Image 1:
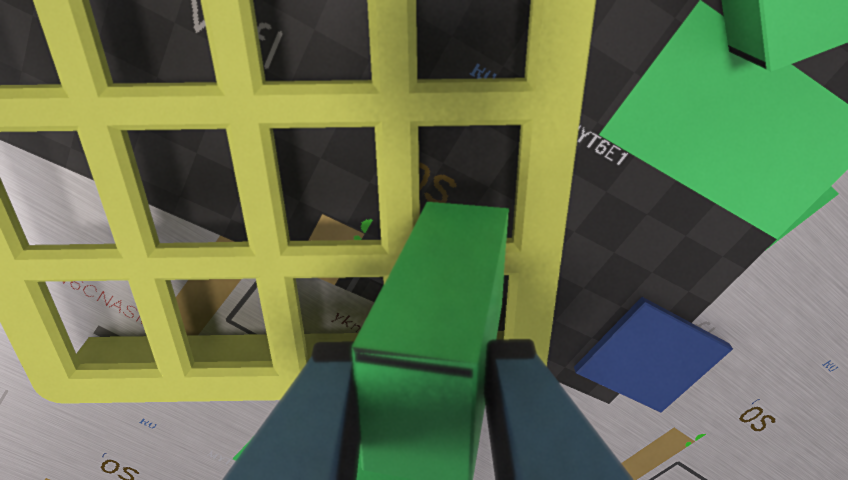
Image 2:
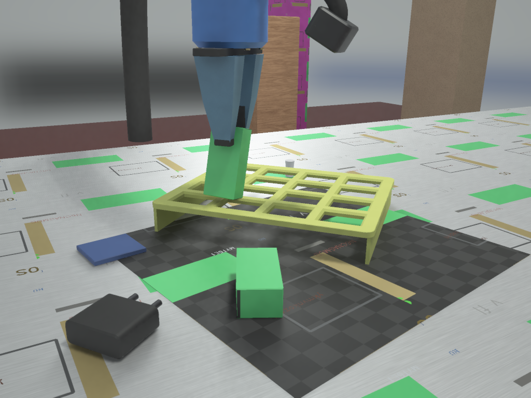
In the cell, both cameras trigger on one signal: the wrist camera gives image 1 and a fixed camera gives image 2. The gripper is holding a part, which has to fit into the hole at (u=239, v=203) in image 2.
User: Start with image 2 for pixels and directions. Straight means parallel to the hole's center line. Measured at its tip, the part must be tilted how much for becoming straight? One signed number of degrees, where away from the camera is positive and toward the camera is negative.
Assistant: +10.4°
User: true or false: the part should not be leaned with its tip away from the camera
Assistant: false
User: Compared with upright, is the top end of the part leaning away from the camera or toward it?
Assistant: away
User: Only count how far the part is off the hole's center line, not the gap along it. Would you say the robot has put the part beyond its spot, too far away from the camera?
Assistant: Yes
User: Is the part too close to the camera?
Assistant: No.
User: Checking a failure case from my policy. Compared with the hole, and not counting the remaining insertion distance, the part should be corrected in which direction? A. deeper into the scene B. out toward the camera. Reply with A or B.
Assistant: B
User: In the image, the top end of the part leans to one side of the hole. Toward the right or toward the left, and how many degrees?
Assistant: Toward the right, 7.9°
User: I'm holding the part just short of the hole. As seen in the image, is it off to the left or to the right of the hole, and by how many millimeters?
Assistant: To the left, 15.2 mm
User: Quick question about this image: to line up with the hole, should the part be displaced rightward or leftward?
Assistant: It should be displaced rightward.
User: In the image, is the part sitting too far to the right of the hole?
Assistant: No
